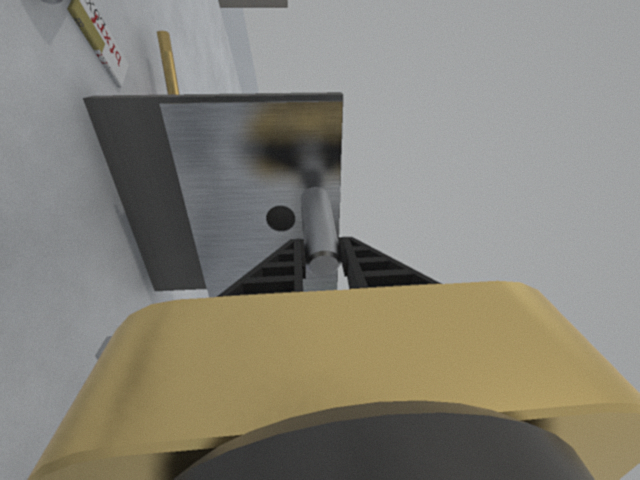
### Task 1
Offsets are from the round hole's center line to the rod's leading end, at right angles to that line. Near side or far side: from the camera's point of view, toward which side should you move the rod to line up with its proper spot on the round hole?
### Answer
Far side

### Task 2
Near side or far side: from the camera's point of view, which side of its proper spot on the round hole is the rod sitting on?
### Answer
Near side

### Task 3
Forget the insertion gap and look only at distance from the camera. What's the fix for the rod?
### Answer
Move it away from the camera.

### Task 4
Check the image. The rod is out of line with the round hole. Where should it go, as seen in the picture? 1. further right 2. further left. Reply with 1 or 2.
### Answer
2

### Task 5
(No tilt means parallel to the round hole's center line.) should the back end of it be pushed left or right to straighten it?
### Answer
left

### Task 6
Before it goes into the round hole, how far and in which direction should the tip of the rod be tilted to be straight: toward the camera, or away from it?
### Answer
12° away from the camera
